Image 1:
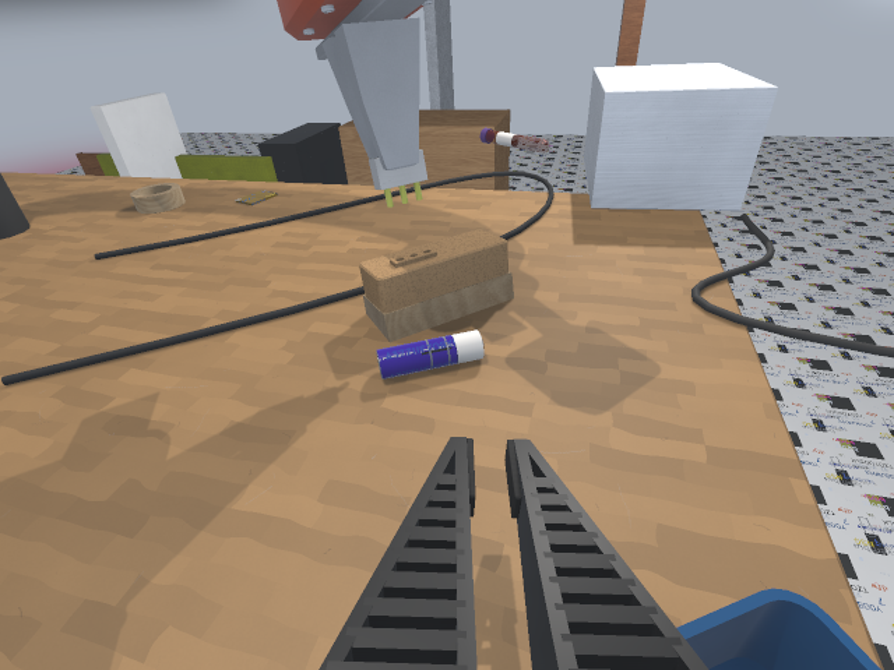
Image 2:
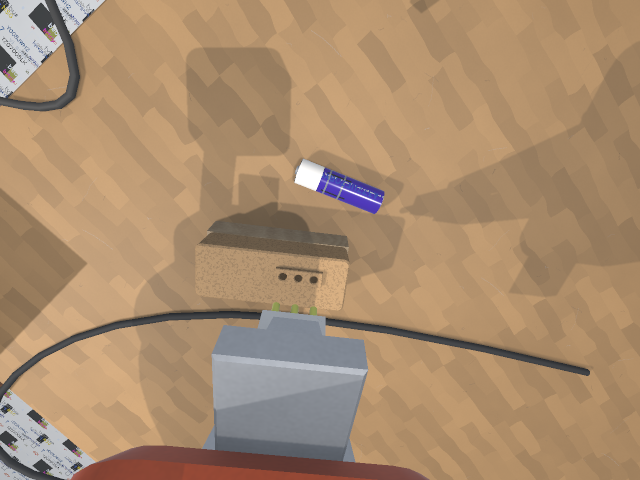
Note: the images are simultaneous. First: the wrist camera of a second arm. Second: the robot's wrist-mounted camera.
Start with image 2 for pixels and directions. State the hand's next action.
Tilt the held connector's back end 8° closer to the camera, pivoting on its leading end. Then push it straight in.
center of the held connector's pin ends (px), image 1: (405, 203)
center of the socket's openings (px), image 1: (413, 255)
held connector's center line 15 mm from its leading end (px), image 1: (399, 172)
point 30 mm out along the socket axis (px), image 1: (405, 198)
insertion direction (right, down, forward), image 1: [0.10, 0.86, 0.50]
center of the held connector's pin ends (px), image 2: (295, 307)
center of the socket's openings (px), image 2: (298, 278)
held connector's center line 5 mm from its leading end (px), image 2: (294, 314)
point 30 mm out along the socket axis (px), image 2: (293, 310)
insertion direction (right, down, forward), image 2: [0.00, -0.33, 0.94]
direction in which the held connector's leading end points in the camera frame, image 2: [0.01, -0.45, 0.89]
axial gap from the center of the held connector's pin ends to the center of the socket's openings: 27.6 mm
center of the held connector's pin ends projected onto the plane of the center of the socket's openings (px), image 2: (299, 278)
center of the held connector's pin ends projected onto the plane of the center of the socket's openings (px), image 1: (412, 255)
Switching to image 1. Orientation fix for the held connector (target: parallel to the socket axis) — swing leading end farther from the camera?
yes
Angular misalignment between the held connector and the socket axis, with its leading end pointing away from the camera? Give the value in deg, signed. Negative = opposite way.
-7
